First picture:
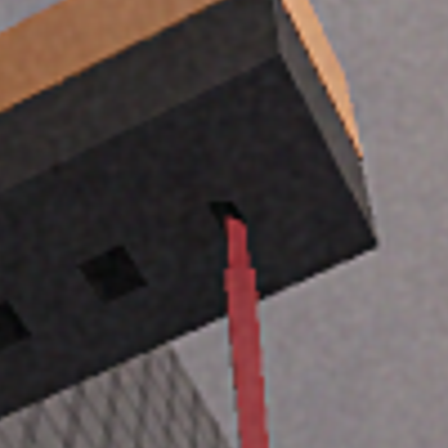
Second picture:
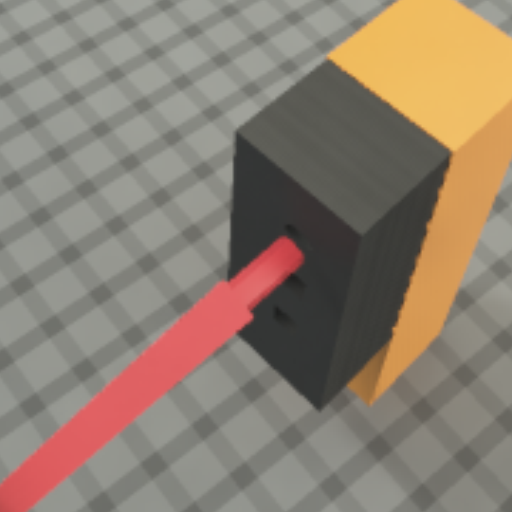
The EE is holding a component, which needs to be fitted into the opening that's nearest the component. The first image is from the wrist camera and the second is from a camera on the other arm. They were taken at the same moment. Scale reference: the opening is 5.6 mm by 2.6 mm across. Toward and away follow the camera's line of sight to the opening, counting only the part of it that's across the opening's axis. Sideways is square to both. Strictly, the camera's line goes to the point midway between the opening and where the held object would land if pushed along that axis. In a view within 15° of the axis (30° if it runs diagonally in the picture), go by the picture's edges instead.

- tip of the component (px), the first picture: [235, 237]
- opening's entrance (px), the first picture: [229, 219]
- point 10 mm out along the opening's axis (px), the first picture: [234, 268]
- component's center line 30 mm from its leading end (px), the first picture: [250, 401]
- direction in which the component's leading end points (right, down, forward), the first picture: [-0.06, -0.64, 0.76]
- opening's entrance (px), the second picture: [298, 235]
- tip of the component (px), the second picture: [294, 248]
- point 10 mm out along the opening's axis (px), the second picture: [251, 277]
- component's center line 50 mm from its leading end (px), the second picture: [21, 490]
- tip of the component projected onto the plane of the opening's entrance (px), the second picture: [303, 240]
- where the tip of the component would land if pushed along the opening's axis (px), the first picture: [234, 227]

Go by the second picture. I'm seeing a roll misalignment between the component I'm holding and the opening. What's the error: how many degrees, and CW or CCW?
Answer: 25° CW

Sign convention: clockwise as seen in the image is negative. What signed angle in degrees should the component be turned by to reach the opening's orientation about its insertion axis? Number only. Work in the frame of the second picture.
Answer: 25

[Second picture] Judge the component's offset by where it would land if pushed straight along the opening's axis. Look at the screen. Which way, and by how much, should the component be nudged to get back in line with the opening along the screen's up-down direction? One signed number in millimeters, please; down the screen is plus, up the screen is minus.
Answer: -1.1 mm

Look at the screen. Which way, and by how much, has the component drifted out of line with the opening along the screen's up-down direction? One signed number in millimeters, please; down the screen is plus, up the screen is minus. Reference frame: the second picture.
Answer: +1.1 mm

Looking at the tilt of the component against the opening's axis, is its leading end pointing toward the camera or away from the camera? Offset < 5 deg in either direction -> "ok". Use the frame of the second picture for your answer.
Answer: ok
